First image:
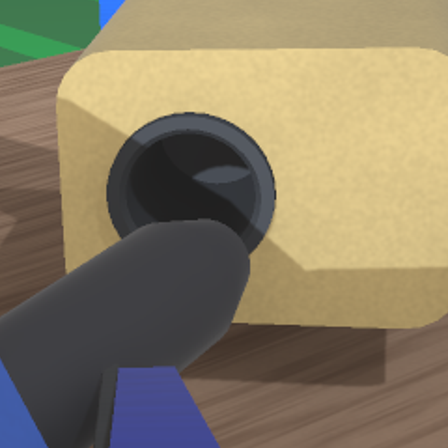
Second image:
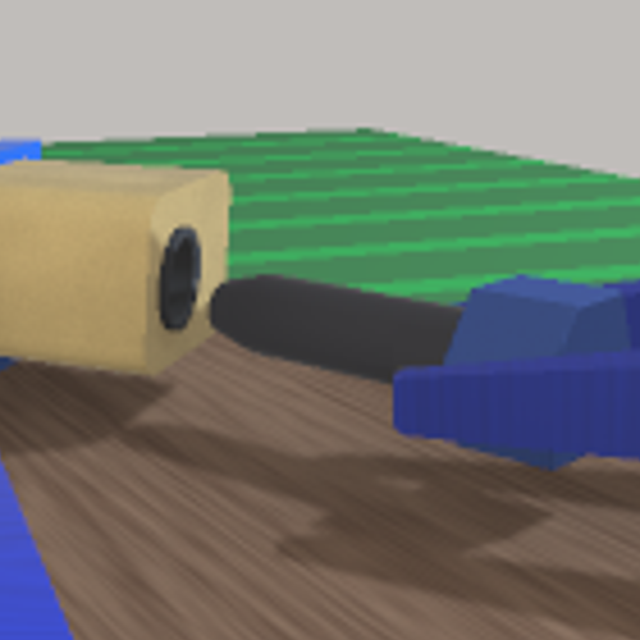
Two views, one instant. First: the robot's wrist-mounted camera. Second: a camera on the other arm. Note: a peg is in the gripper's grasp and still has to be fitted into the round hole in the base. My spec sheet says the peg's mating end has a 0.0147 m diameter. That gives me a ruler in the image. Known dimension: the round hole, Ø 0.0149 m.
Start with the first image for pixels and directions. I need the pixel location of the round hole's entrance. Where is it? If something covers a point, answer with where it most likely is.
(189, 198)

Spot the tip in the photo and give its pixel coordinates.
(211, 260)

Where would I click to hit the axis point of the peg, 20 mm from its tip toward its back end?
(119, 327)

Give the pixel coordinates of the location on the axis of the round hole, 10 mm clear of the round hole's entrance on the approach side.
(177, 228)

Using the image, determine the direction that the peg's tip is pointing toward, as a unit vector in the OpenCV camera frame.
[0.56, -0.36, 0.74]

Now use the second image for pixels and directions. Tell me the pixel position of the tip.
(224, 305)

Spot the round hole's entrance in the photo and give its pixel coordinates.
(184, 279)

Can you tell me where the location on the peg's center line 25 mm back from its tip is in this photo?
(343, 330)

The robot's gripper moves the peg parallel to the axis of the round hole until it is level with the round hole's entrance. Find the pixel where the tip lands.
(188, 302)

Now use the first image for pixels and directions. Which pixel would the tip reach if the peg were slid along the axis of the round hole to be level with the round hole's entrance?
(218, 238)

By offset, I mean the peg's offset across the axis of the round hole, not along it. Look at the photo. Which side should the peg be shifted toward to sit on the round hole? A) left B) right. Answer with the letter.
A

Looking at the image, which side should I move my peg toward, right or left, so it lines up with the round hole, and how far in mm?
Left, 4.6 mm

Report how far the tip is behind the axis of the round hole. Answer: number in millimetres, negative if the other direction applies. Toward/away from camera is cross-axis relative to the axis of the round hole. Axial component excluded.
3.5

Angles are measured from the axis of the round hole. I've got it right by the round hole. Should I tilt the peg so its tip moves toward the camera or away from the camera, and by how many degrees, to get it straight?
Tip away from the camera, 7°

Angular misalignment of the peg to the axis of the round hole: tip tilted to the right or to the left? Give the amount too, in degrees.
Right, 19 degrees

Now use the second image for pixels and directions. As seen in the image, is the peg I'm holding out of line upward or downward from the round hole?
downward

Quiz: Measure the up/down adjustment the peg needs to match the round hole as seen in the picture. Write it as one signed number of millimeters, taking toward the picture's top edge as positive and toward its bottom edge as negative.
+4.0 mm
